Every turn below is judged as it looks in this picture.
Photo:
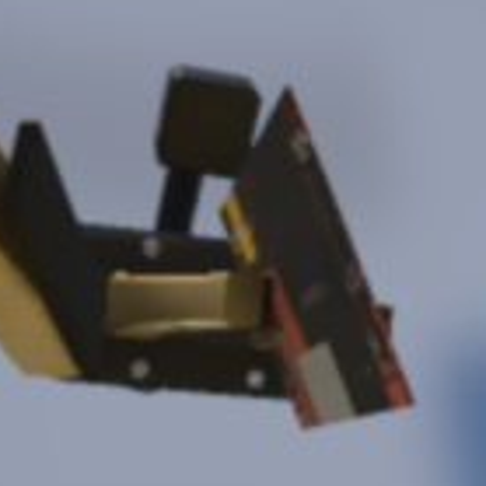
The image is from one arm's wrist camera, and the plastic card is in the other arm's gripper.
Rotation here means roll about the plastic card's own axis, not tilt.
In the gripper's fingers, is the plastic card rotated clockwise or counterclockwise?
Counterclockwise

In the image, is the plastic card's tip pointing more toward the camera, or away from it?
Toward
